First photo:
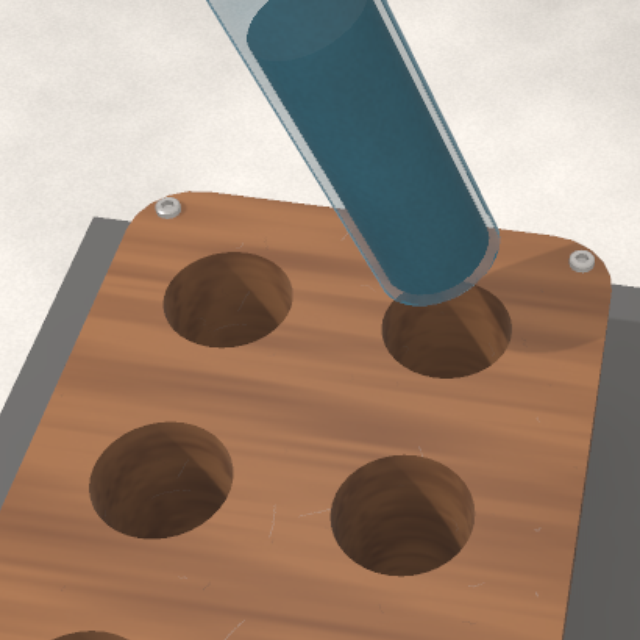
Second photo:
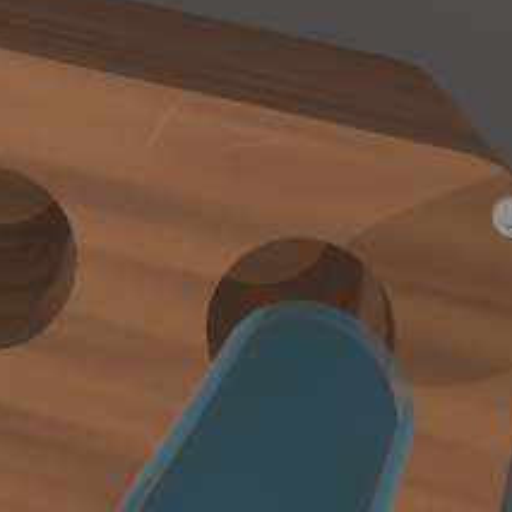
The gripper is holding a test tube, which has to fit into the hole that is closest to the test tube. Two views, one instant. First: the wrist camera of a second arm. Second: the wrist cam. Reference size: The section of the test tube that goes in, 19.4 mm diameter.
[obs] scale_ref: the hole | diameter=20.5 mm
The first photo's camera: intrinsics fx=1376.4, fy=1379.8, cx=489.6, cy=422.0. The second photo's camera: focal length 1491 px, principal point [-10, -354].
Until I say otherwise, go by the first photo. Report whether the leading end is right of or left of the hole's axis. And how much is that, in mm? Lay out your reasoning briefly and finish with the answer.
Leading end at [441, 259], hole at [446, 327]
Gap along the axis ≈ 15.0 mm
Pushed straight in, it lands at [441, 326]
Its miss has a component of 4.9 px left
Scale that way ≈ 6.36 px/mm
Offset = 4.9 / 6.36 = 0.8 mm
=> left, 0.8 mm

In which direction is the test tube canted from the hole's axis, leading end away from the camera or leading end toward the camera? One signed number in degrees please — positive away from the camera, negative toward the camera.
-1

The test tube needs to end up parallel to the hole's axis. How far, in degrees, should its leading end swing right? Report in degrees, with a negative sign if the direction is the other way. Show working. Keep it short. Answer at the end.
Leading end at [441, 259]
30 mm back along its center line: [358, 109]
If it were straight, that would be at [438, 99]
The difference has a component of 80.8 px left
At about 7.6 px/mm, that's 80.8 / 7.6 = 10.6 mm
Its back end leans asin(10.6 / 30) = 21° that way, so its leading end points right
=> -21
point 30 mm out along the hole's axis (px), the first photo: [445, 186]
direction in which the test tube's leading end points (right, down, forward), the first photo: [0.34, 0.57, 0.75]
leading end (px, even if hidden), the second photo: [315, 395]
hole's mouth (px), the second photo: [300, 331]
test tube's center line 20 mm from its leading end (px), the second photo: [268, 495]
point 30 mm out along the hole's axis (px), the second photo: [351, 484]
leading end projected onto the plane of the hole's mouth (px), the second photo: [293, 328]
